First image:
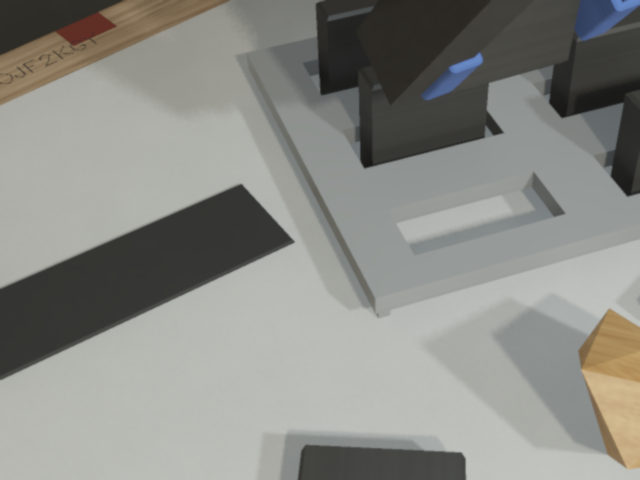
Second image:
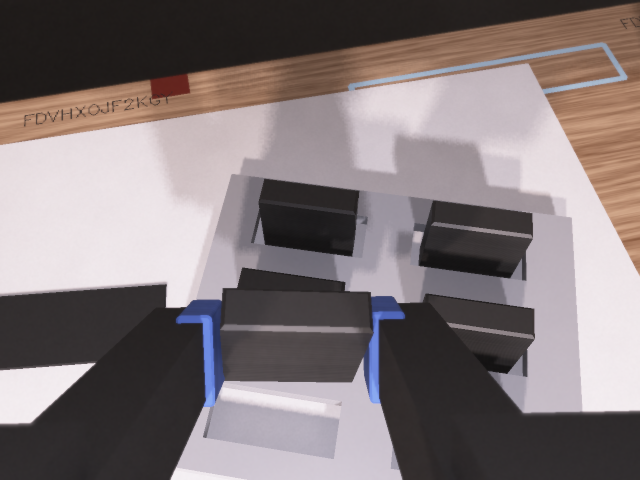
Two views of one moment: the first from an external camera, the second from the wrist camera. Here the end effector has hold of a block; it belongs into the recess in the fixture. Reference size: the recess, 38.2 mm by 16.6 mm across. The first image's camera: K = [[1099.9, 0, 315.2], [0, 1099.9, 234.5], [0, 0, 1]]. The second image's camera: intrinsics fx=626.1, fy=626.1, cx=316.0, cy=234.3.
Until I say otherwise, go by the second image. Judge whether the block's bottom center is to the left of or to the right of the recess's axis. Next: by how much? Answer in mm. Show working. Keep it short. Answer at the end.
Bottom at (288, 364), recess at (273, 419)
Gap along the axis ≈ 35.9 mm
Pushed straight in, it lands at (293, 404)
Its miss has a component of 22.8 px right
Scale that way ≈ 3.42 px/mm
Offset = 22.8 / 3.42 = 6.7 mm
Answer: 6.7 mm right
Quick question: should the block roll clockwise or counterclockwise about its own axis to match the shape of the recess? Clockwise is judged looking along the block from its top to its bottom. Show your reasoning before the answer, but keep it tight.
Across its bottom, its midline runs from (228, 363) to (347, 365)
Matched to the recess, that would run from (230, 353) to (346, 375)
So it's rolled about 10° counterclockwise
Answer: clockwise
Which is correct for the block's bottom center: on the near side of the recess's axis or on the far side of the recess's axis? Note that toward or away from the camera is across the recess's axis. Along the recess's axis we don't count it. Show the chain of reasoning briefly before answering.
The second image: bottom at (288, 364), recess at (273, 419)
The first image: bottom at (497, 69), recess at (476, 211)
Let g be the gap along the axis, d the offset away from the second image's camera, and s the offset to the right in the second image
s ≈ 6.7 mm
In the second image it looks 11.5 mm out along the axis: 0.26 g + 0.96 d - 0.07 s = 11.5
In the first image it looks 31.2 mm out along the axis: 0.74 g + 0.44 d + 0.51 s = 31.2
Solving: g = 35.9 mm, d = 2.7 mm
Answer: far side
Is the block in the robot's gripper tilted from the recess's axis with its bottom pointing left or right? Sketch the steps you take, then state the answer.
Bottom at (288, 364)
30 mm back along its center line: (297, 312)
If it were straight, that would be at (281, 315)
The difference has a component of 15.5 px right
At about 4.87 px/mm, that's 15.5 / 4.87 = 3.2 mm
Its top leans asin(3.2 / 30) = 6° that way, so its bottom points left
Answer: left
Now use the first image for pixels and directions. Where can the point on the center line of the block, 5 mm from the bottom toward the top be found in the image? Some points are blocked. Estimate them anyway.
(500, 49)
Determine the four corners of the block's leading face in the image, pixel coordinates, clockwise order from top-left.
(431, 76), (540, 46), (561, 62), (452, 93)
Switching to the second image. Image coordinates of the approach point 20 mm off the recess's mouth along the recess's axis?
(268, 399)
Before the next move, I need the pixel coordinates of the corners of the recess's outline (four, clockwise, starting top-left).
(216, 381), (341, 401), (333, 459), (202, 437)
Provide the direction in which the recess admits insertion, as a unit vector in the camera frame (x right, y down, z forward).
[0.01, 0.51, 0.86]
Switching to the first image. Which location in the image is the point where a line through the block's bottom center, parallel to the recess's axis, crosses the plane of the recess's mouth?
(487, 193)
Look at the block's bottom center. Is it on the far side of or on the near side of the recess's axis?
far side
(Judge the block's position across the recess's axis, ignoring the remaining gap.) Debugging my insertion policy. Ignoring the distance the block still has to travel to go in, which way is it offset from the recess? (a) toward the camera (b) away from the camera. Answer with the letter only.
b
